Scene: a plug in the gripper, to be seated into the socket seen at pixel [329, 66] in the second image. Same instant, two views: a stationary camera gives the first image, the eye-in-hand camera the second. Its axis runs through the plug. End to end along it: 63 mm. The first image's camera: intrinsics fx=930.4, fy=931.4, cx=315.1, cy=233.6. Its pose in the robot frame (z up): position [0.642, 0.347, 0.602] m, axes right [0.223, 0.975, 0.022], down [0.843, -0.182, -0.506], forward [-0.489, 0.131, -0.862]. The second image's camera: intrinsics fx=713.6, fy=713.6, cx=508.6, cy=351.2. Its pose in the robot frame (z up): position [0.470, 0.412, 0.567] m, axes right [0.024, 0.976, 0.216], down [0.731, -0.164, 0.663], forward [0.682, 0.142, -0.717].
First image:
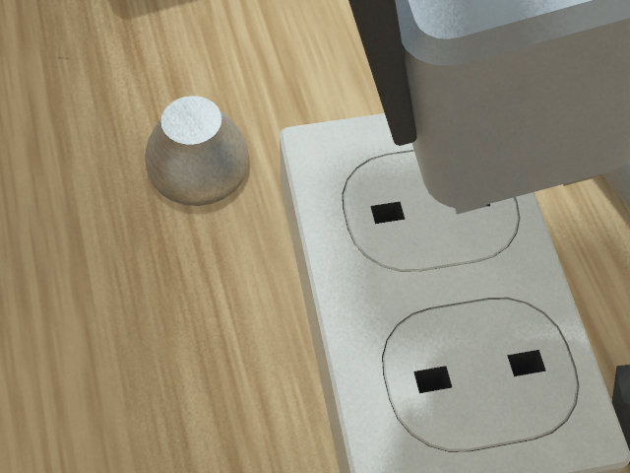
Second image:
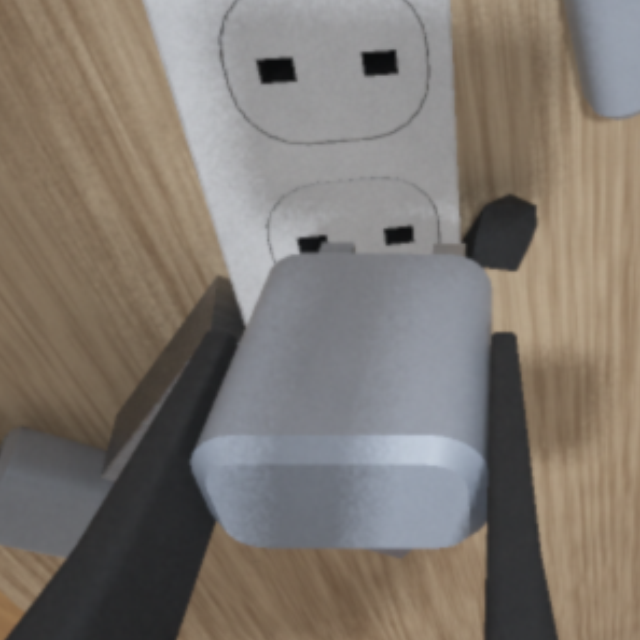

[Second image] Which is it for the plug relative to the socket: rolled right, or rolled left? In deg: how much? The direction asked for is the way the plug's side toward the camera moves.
0 degrees

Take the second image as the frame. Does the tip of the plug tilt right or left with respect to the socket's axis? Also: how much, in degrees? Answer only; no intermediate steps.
12 degrees right

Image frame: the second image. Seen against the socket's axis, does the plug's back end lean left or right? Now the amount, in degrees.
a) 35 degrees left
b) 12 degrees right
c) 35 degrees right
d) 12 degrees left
d

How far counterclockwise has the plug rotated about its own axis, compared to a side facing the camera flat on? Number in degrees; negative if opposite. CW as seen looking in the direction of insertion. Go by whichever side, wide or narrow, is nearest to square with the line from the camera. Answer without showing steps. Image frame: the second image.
+15

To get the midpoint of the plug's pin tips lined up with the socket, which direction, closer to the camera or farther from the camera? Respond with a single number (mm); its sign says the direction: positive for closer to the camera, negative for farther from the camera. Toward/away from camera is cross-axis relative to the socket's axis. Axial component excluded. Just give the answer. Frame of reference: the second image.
+22.5

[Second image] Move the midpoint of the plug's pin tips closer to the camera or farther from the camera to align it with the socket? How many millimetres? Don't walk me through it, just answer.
22.5 mm closer

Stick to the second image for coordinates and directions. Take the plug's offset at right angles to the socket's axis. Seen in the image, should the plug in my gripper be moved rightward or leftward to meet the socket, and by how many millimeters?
Leftward, 8.1 mm

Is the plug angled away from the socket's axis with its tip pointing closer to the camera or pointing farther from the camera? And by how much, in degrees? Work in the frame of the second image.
1 degree farther

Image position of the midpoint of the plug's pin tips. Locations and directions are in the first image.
[522, 189]

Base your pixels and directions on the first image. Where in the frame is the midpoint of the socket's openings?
[430, 206]

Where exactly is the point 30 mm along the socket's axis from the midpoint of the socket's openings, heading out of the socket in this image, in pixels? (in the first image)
[447, 133]

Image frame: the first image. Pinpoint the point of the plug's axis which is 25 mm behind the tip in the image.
[522, 117]

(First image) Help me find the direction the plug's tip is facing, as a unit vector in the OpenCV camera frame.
[0.19, 0.47, 0.86]

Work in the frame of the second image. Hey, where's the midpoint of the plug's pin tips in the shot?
[395, 250]

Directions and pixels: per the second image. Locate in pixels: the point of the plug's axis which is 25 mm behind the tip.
[378, 330]

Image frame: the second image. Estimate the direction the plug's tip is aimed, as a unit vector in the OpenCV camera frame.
[0.00, -0.67, 0.74]

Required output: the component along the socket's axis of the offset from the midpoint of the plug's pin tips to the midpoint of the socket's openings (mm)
39.2

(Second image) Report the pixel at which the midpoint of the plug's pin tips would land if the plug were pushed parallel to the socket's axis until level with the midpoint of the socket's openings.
[378, 158]

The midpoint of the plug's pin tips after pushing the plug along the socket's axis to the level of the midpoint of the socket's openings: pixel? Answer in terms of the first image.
[487, 279]

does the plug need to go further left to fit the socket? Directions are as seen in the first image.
yes

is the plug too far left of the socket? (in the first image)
no
